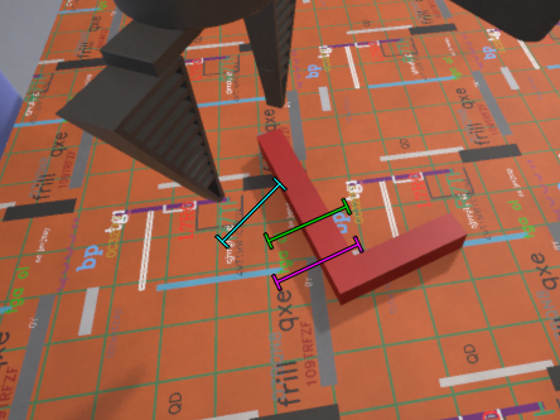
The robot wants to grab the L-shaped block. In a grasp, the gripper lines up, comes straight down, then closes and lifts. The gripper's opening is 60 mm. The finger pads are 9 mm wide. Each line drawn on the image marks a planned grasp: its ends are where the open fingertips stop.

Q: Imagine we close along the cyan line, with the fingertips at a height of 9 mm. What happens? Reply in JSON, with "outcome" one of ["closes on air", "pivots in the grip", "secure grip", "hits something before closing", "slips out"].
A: {"outcome": "hits something before closing"}
